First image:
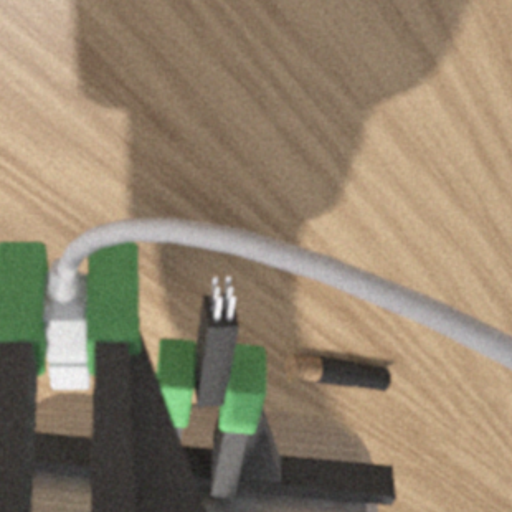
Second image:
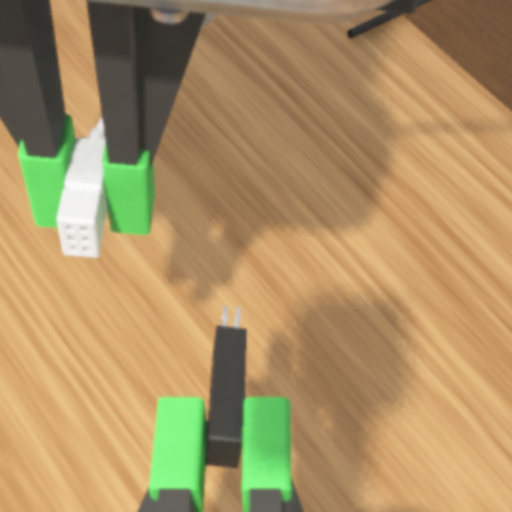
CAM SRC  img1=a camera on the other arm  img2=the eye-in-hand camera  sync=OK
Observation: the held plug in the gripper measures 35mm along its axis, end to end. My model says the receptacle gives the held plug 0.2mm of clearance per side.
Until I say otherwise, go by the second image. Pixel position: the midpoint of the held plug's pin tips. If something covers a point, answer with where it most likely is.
[230, 317]
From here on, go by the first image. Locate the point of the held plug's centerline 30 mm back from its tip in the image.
[210, 377]
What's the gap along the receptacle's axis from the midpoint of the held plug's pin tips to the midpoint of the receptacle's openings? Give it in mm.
0.5 mm
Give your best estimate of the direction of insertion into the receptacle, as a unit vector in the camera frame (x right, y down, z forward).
[0.00, -0.61, -0.79]
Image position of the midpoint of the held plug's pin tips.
[224, 286]
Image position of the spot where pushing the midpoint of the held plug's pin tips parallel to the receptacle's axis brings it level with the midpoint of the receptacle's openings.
[224, 284]
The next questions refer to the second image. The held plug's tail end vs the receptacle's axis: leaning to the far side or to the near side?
Near side
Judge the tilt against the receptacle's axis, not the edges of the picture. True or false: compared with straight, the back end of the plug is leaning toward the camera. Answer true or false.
true
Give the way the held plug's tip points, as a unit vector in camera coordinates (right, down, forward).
[0.00, -0.78, 0.63]
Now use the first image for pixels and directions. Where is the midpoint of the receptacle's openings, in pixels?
[71, 366]
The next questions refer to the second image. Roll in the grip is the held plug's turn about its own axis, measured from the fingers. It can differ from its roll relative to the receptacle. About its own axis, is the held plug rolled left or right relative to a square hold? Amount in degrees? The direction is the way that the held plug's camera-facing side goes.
Right, 9 degrees
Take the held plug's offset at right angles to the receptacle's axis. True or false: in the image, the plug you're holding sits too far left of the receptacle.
False
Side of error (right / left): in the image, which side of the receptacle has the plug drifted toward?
Right
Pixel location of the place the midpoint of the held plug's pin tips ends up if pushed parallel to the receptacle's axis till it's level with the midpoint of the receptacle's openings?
[230, 315]
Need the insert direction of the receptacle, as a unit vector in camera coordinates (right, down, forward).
[0.00, -0.85, 0.53]
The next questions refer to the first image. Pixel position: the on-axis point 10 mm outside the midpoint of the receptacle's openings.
[73, 393]
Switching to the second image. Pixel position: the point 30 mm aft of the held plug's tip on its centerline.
[224, 431]
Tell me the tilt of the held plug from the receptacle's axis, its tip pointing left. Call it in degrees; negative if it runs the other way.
-1
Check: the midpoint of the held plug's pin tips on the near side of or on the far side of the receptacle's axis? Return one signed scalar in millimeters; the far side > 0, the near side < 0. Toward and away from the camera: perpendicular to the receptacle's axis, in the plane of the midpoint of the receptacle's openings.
15.0
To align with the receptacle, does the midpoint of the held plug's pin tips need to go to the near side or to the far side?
Near side
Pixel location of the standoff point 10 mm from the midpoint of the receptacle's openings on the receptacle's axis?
[70, 280]
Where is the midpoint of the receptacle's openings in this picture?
[78, 239]
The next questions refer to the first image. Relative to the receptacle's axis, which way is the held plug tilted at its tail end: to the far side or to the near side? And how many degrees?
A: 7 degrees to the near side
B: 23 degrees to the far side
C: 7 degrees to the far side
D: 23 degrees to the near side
A
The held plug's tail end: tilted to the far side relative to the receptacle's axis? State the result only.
No
